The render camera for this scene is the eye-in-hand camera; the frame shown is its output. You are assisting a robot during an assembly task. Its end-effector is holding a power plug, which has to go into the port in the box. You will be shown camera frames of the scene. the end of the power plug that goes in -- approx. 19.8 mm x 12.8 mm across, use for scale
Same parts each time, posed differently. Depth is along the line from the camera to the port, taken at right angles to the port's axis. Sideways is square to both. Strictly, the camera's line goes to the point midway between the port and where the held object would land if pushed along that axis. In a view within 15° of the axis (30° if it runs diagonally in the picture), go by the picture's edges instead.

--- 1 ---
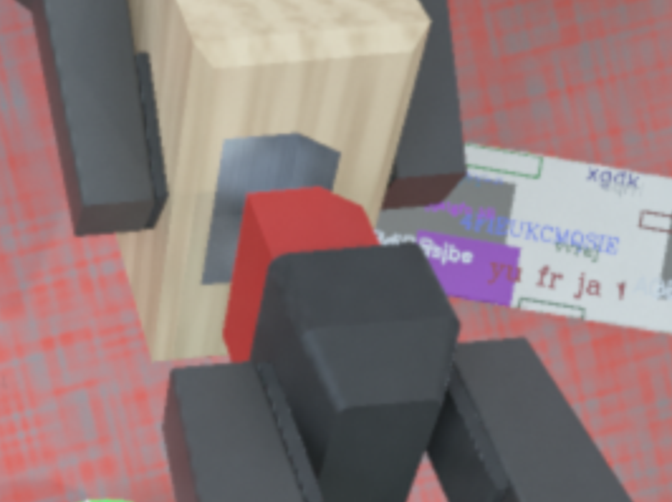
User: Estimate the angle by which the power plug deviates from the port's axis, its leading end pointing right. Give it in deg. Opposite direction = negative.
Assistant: 0
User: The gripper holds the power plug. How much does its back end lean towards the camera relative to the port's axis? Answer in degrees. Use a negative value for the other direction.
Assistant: 0
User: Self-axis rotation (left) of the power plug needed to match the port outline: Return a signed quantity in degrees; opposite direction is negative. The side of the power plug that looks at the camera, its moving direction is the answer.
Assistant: 0
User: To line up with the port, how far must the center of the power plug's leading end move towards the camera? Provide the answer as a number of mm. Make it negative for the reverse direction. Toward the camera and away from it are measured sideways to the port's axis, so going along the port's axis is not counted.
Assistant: 0
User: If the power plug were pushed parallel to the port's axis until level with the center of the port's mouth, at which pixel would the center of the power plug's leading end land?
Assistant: (270, 210)

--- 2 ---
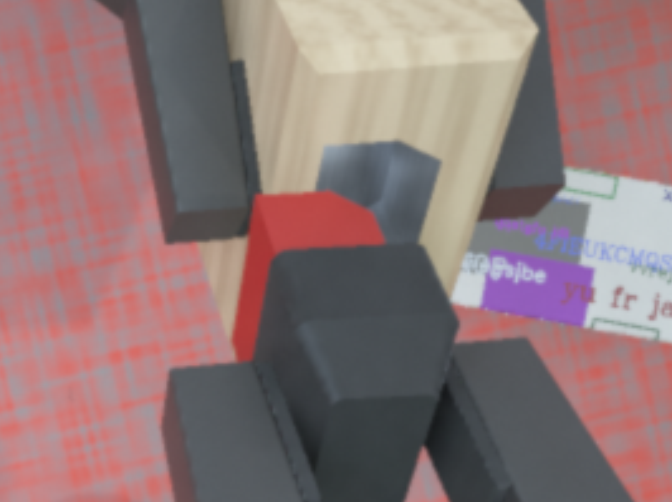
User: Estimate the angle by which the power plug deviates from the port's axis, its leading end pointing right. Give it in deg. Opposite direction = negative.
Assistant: 1
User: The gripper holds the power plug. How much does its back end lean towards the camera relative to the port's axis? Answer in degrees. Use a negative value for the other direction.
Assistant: 2
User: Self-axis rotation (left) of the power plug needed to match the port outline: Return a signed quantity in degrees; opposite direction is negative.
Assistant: 0
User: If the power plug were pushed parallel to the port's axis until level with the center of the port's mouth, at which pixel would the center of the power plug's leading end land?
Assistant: (285, 228)

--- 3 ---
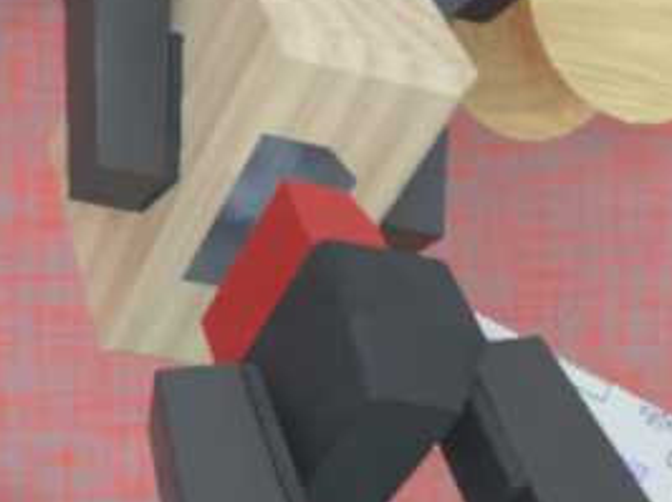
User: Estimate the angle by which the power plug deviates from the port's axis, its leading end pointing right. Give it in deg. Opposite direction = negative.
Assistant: 0
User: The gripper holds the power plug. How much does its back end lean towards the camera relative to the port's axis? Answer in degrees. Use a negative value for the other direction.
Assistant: 0
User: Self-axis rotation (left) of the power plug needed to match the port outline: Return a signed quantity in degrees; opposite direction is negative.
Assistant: 0
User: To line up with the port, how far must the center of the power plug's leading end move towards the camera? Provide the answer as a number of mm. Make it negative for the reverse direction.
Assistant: 0
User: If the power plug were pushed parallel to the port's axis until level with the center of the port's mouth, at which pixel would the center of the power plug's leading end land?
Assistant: (274, 222)

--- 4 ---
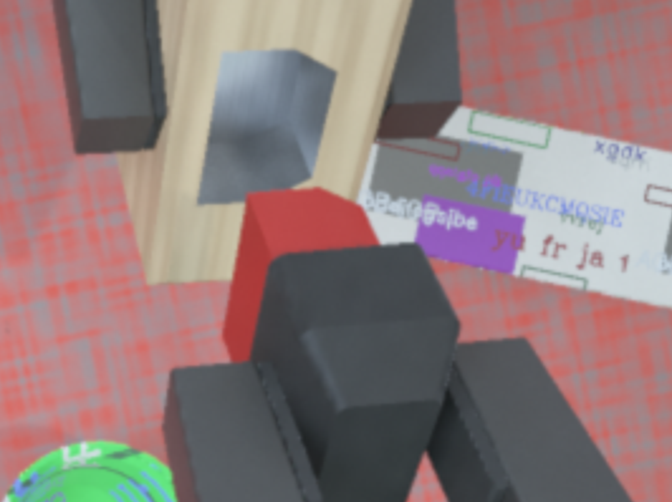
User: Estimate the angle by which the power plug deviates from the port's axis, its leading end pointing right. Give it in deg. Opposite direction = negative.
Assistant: -2
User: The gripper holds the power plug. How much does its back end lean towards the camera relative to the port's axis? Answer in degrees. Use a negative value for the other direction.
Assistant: -1
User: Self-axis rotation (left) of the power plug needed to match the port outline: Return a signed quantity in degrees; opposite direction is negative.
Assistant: -1
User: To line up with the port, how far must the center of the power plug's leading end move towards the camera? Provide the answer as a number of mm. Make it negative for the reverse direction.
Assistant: 4
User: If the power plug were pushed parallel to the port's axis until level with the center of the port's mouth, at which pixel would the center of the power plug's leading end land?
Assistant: (256, 162)

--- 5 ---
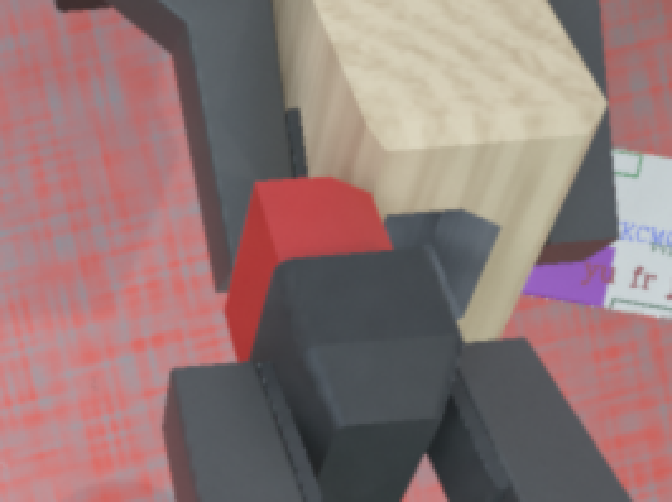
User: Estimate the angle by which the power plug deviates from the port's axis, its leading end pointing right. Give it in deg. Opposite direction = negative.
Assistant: 1
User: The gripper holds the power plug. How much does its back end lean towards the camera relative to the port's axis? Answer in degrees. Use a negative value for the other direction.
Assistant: -2
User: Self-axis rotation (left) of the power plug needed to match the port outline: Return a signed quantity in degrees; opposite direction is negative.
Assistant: 0
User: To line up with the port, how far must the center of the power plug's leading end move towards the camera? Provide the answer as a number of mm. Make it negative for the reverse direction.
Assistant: -14
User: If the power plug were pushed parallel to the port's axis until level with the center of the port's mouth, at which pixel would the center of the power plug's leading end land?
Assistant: (295, 239)

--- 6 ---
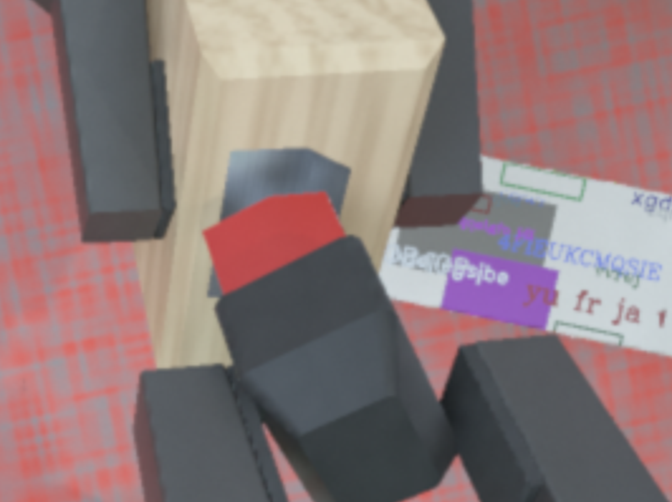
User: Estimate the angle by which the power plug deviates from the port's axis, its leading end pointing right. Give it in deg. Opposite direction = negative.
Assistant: -3
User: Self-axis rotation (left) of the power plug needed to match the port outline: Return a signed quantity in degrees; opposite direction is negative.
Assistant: -30
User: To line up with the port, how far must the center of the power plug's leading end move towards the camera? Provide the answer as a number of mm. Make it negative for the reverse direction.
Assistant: 0
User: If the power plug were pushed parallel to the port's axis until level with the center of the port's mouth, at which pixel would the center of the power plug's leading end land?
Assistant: (278, 226)

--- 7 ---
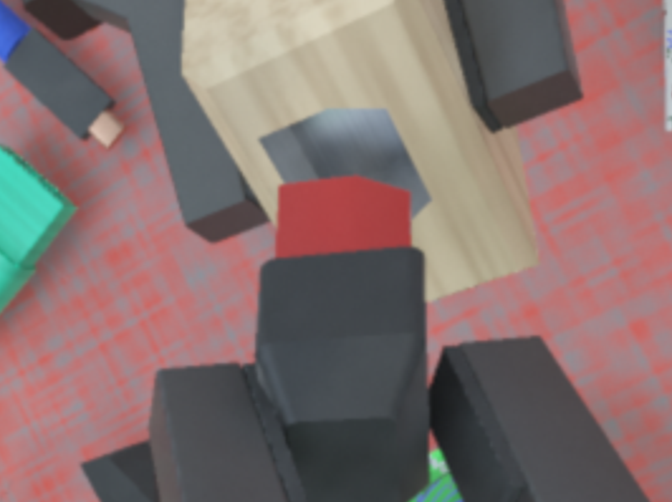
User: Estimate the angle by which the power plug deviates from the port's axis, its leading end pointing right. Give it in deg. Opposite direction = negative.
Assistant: 3
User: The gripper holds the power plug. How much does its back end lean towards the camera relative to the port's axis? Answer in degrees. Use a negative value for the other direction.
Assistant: -4
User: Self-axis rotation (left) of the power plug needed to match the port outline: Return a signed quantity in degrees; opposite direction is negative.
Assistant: 18
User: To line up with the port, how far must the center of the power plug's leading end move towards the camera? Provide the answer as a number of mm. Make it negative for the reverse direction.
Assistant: -2
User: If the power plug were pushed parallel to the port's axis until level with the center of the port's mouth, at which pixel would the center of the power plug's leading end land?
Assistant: (344, 166)

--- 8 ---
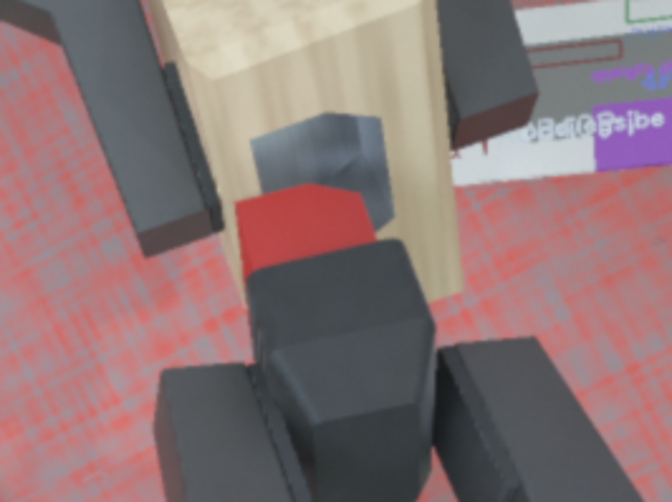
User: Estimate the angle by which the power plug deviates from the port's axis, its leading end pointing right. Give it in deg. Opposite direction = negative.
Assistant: 3
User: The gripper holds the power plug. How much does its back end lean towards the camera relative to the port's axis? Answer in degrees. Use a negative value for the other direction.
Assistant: -1
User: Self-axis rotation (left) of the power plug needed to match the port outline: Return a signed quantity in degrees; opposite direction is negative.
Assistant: 5
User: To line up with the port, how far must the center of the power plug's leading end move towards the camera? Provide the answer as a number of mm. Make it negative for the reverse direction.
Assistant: 1
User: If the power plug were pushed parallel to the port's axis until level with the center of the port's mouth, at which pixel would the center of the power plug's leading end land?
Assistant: (286, 220)
